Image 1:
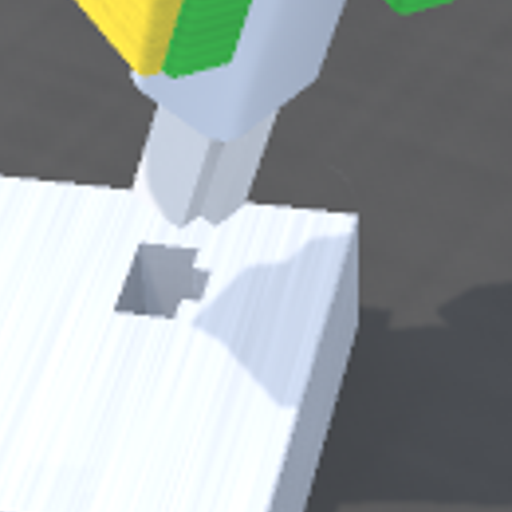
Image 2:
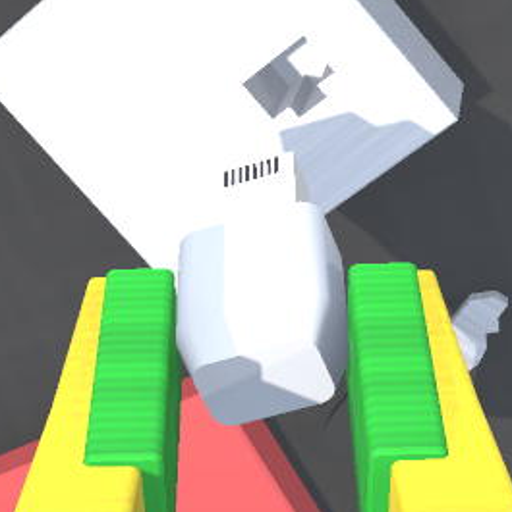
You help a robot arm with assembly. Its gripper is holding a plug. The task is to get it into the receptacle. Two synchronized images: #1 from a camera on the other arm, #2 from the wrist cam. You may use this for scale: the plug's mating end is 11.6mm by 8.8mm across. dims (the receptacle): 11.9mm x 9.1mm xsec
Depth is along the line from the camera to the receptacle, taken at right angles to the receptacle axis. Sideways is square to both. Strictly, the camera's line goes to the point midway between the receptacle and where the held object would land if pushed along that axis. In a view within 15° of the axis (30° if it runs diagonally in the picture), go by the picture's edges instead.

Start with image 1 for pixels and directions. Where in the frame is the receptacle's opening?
[156, 280]
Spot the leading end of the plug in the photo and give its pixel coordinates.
[187, 188]
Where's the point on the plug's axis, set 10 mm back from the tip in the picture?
[212, 115]
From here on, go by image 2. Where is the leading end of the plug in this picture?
[259, 181]
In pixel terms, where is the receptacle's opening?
[287, 78]
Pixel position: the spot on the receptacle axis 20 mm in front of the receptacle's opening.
[261, 126]
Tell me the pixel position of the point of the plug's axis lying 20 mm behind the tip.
[261, 278]
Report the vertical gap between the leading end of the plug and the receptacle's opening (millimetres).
18
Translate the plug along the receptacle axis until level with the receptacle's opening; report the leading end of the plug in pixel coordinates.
[283, 133]
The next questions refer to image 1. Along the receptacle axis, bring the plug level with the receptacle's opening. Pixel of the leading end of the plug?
[196, 322]
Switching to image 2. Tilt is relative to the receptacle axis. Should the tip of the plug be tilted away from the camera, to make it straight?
Yes
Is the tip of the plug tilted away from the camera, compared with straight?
No
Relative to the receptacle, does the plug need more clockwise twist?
No.
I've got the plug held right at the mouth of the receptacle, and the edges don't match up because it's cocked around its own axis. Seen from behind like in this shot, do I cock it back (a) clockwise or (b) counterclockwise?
b
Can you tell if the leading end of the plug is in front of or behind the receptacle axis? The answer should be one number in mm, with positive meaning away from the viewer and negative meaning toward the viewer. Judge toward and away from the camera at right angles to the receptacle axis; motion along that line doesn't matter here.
8
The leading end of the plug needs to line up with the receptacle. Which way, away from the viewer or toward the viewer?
Toward
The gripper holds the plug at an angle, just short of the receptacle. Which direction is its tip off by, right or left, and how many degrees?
Left, 16 degrees
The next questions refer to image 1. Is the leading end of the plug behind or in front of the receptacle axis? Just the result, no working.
In front
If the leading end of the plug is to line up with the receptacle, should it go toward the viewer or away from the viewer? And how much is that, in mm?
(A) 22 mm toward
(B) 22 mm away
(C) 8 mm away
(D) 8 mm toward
C
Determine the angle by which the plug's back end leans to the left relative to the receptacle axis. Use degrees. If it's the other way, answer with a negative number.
-17
